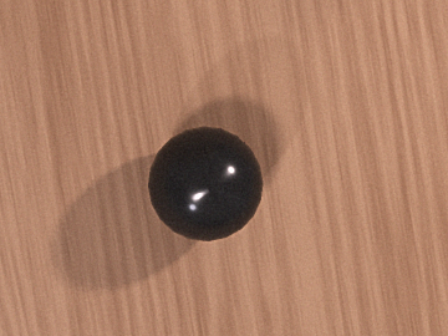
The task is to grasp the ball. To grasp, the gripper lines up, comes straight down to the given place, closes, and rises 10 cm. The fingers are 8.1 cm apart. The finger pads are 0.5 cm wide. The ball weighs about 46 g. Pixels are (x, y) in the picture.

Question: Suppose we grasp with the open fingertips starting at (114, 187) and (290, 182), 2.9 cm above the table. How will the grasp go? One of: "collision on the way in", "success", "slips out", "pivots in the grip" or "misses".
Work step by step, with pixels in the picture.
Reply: Way in: clear.
The fingers overlap it by 2.3 cm from their tips.
Width at the pads: 5.1 cm
Once gripped, the pads press on it about 10° from head-on.
Weight: about 46 g
Center of mass: (205, 183), 0.0 cm horizontally from the middle of where it's gripped
The pads can hold that.
Answer: success
